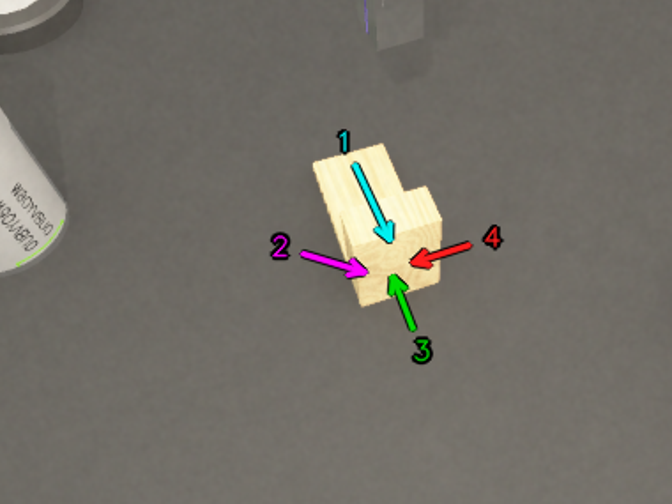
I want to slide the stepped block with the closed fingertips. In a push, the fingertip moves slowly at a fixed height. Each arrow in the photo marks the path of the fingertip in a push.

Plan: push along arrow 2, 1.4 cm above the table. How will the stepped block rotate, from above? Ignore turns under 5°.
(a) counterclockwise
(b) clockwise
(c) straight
a
